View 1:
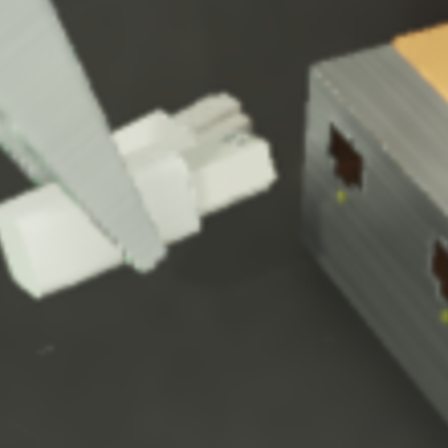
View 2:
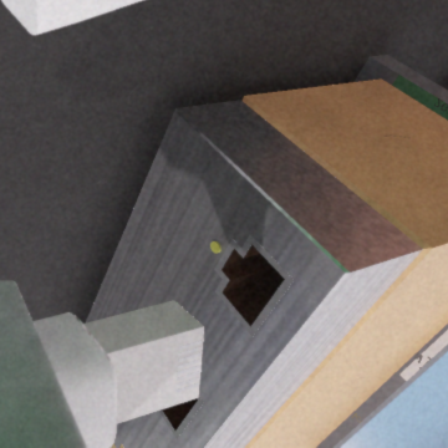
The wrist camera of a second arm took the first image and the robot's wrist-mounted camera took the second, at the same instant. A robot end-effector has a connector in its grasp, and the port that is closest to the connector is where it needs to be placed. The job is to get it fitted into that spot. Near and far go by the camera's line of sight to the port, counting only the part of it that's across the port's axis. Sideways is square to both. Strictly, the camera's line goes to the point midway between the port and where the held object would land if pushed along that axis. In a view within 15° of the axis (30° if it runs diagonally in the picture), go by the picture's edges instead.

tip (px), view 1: (254, 153)
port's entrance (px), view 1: (346, 156)
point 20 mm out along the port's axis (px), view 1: (242, 185)
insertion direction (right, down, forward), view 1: [0.91, -0.30, 0.30]
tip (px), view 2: (187, 347)
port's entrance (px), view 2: (251, 286)
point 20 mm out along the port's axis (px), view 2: (151, 316)
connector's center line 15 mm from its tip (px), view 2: (91, 375)
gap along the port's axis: 18 mm
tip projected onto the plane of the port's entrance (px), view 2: (278, 316)
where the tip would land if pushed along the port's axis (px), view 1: (348, 127)

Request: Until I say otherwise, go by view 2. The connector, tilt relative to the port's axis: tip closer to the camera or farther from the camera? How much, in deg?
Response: closer, 6°

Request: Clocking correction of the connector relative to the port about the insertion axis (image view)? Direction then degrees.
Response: CW 22 deg

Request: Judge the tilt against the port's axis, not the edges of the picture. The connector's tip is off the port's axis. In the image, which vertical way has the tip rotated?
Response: Down

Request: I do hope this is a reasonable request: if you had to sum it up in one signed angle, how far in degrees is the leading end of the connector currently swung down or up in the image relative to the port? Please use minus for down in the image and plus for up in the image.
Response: -2°

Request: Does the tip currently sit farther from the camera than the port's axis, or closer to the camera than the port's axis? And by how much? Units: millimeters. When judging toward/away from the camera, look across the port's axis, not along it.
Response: closer, 2 mm

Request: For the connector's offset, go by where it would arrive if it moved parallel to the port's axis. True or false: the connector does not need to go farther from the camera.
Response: False

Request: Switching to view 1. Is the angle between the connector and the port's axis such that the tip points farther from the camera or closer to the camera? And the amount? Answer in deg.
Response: farther, 1°

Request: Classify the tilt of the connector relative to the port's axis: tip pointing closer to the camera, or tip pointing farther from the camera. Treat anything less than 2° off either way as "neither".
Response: neither
